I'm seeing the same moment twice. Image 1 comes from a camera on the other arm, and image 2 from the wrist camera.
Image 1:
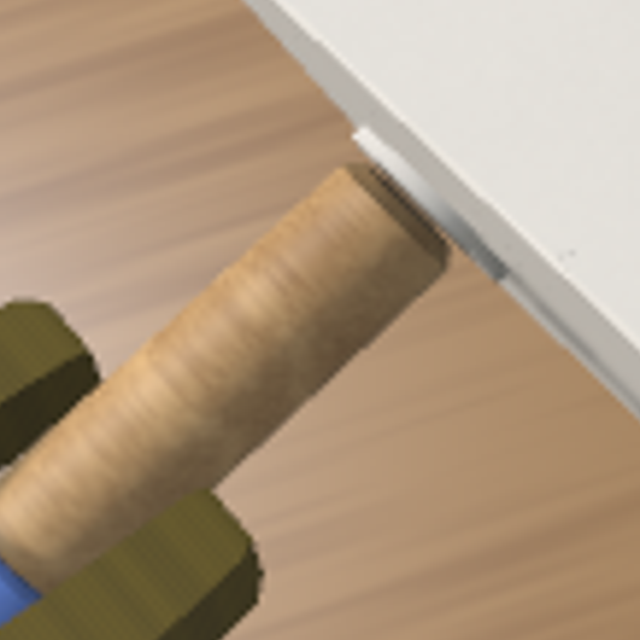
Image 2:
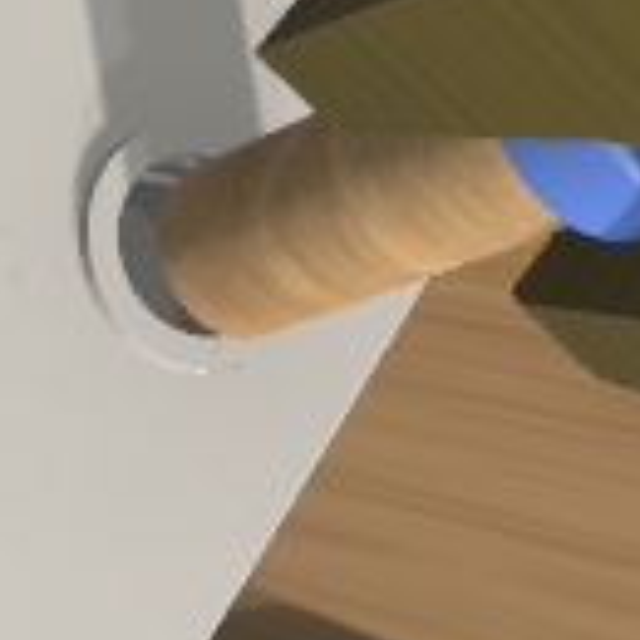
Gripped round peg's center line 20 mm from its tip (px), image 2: [435, 168]
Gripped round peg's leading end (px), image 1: [408, 205]
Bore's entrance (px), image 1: [424, 210]
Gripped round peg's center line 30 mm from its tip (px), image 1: [62, 525]
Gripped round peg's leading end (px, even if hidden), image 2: [223, 253]
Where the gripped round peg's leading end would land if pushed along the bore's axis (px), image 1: [414, 200]
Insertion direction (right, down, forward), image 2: [-0.43, 0.28, 0.86]

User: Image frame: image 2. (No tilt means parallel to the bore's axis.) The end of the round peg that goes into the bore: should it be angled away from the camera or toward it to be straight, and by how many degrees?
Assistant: Away from the camera, 5°

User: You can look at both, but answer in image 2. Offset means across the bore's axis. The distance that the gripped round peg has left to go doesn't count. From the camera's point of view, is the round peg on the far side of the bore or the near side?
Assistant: The far side

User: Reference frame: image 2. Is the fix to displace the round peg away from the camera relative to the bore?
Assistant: No

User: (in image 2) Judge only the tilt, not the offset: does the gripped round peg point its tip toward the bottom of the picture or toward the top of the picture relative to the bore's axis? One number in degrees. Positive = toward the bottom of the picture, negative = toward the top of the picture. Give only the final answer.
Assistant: 1
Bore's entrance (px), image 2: [199, 244]
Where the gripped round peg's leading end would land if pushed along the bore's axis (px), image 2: [219, 254]
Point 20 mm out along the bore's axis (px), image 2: [386, 172]
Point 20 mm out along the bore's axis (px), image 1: [194, 422]

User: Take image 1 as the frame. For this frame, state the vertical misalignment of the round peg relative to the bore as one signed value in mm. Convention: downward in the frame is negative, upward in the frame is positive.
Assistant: +1.0 mm

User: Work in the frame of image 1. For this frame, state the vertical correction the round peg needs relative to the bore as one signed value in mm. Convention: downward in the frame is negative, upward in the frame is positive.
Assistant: -1.0 mm
